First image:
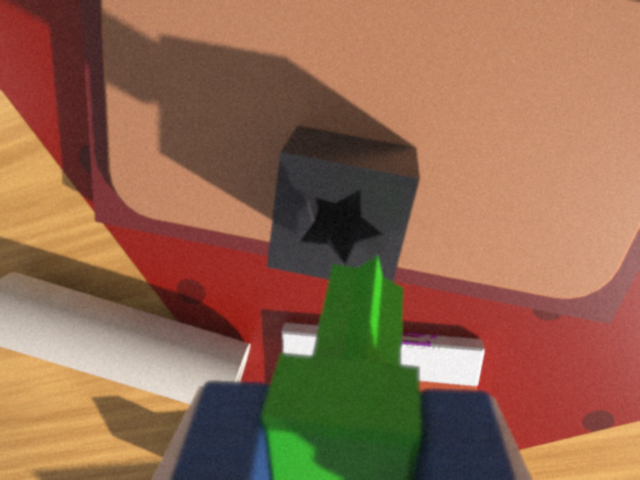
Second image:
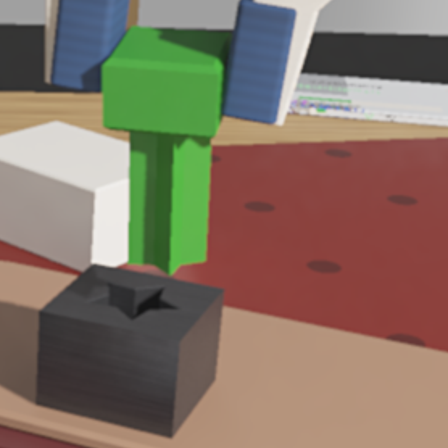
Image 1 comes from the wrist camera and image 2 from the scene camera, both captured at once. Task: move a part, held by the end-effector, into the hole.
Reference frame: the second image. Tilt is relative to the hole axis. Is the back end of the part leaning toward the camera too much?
Yes

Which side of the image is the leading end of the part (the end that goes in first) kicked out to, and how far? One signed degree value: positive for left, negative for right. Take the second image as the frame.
-2°

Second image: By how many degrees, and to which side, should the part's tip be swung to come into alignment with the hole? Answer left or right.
2 degrees, left

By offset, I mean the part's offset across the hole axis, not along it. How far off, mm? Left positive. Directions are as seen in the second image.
-4.9 mm

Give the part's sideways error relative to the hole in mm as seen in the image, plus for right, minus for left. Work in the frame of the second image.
+4.9 mm

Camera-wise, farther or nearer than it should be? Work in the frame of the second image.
Nearer

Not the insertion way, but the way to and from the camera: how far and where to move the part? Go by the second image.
7.0 mm farther from the camera

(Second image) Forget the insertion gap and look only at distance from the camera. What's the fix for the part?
Move it away from the camera.

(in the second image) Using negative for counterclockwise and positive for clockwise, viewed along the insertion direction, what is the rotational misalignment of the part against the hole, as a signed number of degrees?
-9°

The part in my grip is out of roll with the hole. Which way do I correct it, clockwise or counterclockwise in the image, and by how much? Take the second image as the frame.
Clockwise, by 9°.

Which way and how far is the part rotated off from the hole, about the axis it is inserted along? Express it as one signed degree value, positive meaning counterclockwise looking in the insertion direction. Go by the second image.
+9°
